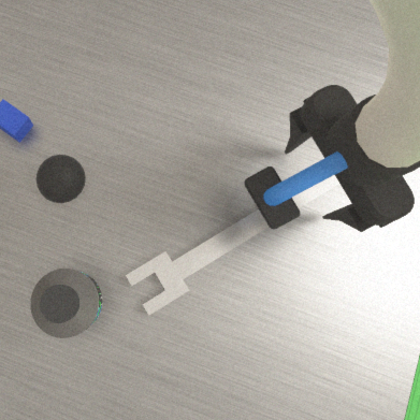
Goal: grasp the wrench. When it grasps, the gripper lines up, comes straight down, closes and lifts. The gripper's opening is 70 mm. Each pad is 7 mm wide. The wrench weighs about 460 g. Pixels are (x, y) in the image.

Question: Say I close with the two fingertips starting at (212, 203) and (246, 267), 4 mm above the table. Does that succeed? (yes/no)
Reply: yes
